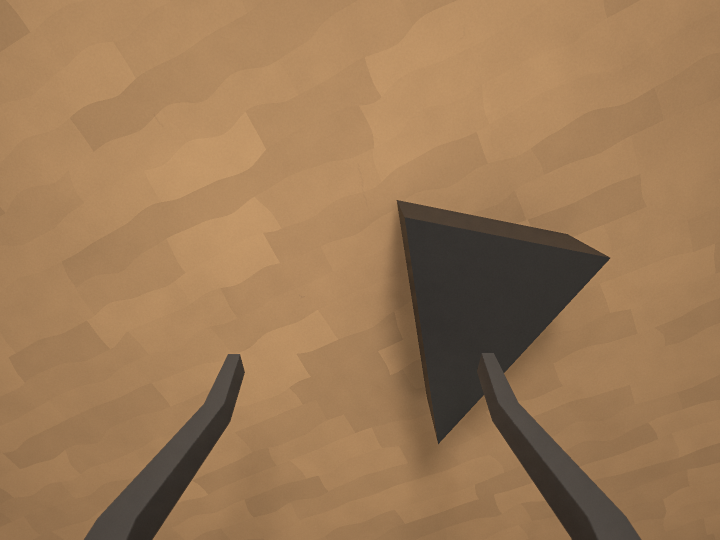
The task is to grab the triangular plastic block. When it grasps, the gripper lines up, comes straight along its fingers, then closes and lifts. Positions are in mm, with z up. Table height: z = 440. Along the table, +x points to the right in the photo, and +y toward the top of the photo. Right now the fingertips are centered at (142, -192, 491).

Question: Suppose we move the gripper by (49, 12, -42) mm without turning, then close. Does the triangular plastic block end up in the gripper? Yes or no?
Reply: Yes

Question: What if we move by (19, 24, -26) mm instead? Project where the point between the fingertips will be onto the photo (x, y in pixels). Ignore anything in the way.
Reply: (408, 272)

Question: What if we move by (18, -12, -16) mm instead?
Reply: (404, 367)

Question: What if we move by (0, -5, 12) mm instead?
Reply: (360, 398)

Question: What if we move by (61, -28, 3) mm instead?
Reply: (526, 432)

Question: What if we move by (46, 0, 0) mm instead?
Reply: (492, 363)

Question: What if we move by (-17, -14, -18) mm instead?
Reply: (319, 366)

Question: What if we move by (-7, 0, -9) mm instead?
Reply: (342, 348)
